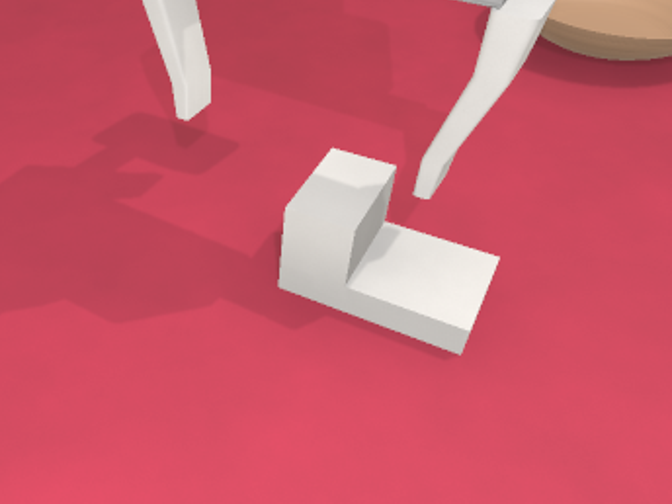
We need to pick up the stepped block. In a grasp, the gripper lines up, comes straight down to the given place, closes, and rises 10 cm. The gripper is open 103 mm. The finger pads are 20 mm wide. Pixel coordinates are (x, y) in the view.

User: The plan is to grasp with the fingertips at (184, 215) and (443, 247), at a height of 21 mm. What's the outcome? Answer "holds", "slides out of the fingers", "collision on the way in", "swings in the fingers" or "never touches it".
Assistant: holds
